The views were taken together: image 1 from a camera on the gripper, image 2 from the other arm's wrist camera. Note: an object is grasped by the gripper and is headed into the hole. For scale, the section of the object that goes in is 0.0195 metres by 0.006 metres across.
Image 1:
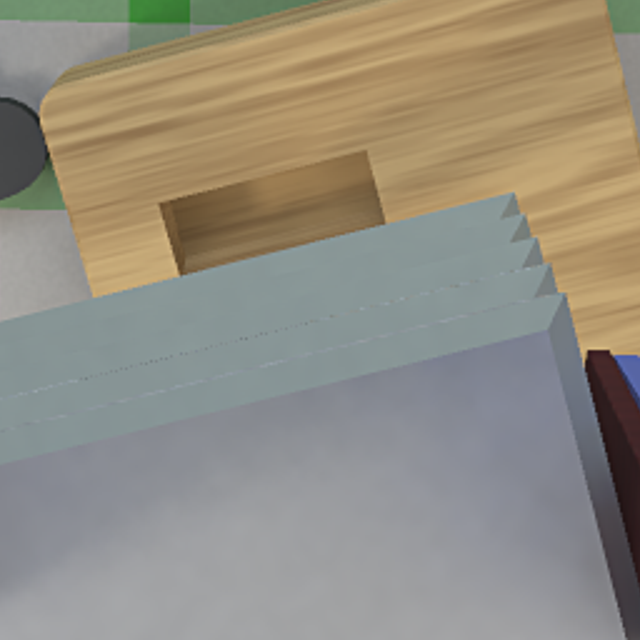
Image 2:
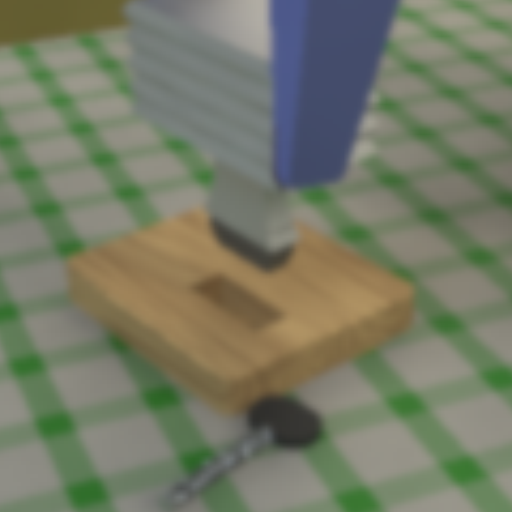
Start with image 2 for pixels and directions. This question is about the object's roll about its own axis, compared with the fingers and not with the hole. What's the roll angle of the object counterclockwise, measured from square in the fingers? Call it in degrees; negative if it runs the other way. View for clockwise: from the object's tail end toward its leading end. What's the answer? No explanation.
+16
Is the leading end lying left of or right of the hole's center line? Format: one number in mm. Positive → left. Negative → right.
-2.9
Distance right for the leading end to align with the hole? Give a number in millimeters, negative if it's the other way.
-2.9
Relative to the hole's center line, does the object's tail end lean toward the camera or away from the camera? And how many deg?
0 degrees
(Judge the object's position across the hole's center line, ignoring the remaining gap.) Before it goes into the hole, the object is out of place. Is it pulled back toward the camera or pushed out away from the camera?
Pushed out
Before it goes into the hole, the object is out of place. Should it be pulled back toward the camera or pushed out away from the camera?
Pulled back
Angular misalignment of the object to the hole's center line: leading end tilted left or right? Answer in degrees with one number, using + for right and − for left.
0
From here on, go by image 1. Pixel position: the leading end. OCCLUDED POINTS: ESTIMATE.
(272, 280)
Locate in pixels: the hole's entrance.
(272, 215)
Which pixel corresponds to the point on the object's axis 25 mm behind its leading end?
(267, 395)
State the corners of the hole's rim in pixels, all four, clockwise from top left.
(158, 203), (366, 149), (387, 228), (181, 280)
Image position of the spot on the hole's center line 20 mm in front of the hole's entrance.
(269, 287)
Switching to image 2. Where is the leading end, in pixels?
(251, 255)
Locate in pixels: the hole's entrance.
(237, 301)
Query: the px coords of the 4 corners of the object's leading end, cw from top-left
(218, 244), (236, 236), (285, 266), (266, 274)
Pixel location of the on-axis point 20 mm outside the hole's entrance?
(235, 214)
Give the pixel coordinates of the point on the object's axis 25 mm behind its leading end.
(249, 141)
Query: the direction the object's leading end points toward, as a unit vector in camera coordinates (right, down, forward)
[0.02, 0.86, 0.51]
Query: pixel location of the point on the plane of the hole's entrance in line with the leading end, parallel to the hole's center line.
(251, 297)
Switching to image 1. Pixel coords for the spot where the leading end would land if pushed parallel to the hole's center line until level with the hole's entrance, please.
(273, 245)
